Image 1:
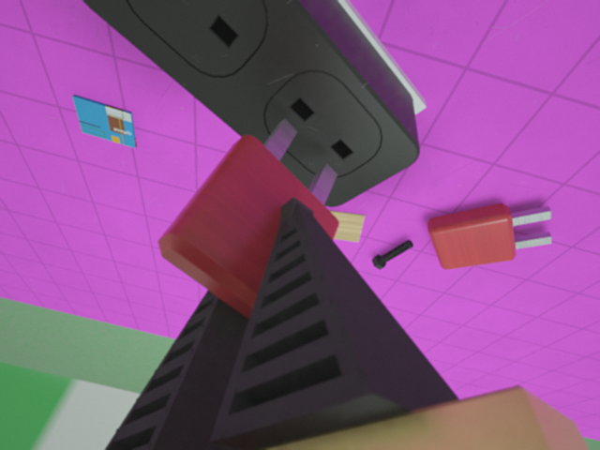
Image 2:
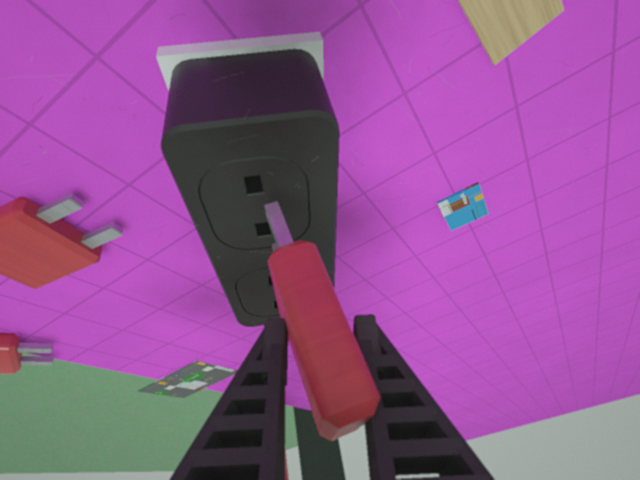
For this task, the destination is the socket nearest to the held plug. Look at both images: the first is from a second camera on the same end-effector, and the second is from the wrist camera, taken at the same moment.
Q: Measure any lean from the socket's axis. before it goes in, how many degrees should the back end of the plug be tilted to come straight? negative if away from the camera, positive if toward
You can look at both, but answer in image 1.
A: +5°
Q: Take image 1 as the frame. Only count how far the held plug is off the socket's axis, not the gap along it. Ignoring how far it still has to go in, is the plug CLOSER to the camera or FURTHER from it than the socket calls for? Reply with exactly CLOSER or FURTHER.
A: FURTHER
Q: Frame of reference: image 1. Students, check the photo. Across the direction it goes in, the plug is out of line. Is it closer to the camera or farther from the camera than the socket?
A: Farther
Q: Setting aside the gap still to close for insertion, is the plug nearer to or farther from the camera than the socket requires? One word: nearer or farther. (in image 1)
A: farther
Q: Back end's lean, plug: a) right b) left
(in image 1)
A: b
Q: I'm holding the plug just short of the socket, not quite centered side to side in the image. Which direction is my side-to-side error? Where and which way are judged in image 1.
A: Leftward.
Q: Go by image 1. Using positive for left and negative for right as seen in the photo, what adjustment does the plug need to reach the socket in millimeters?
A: -3 mm
